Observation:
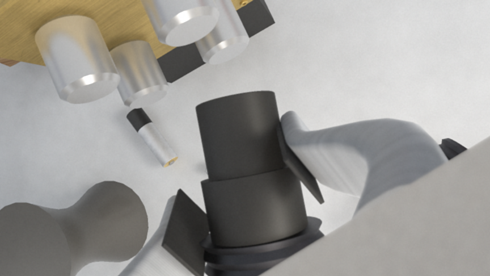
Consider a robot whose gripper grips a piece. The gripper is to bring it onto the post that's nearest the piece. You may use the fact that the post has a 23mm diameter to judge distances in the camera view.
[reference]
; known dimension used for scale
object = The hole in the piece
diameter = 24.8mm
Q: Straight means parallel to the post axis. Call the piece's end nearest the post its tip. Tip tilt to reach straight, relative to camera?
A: 3° away from the camera.

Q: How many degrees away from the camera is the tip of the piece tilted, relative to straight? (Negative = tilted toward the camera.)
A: -3°

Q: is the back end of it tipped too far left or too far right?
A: left

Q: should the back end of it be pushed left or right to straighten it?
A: right

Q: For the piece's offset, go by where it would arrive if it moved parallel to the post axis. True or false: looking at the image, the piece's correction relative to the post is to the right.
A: False

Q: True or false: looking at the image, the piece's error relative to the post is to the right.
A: True

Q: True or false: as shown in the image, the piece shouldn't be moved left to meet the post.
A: False
